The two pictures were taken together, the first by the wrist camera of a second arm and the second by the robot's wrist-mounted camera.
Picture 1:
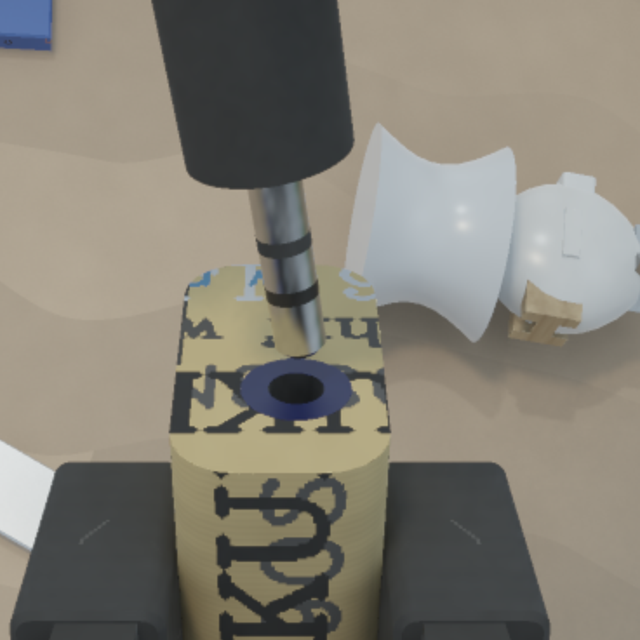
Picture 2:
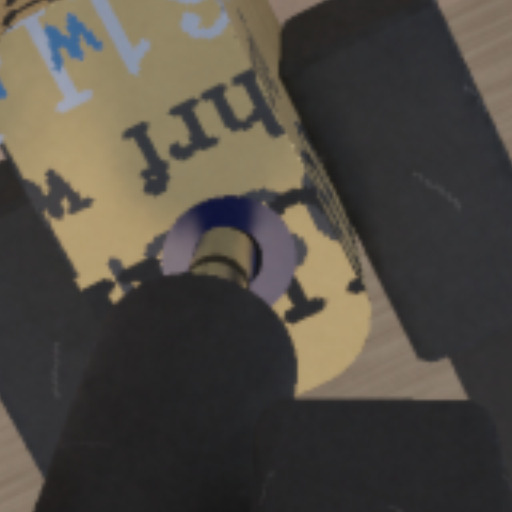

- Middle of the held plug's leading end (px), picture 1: [301, 349]
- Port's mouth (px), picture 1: [296, 388]
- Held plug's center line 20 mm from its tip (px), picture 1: [253, 54]
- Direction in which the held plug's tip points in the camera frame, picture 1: [0.15, 0.78, 0.61]
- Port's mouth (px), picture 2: [229, 258]
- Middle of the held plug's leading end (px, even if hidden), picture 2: [225, 252]
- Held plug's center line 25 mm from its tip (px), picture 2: [165, 473]
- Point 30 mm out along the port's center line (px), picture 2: [251, 505]
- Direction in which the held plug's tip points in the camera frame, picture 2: [0.14, -0.48, 0.87]
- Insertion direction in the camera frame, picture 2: [-0.01, -0.44, 0.90]
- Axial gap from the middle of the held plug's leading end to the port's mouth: 2.3 mm
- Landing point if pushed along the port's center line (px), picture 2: [224, 237]
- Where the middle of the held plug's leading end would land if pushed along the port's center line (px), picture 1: [301, 378]
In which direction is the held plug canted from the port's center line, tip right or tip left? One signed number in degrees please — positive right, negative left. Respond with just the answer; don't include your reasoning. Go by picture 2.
9
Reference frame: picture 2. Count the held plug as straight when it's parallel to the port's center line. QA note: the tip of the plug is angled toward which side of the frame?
Right
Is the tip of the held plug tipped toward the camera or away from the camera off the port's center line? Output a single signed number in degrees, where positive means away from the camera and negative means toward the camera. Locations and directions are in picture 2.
-2
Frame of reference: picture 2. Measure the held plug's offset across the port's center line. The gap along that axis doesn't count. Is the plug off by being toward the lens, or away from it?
Toward the lens, 1.3 mm.
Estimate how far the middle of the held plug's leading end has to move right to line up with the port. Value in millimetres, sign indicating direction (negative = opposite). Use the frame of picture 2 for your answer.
0.1
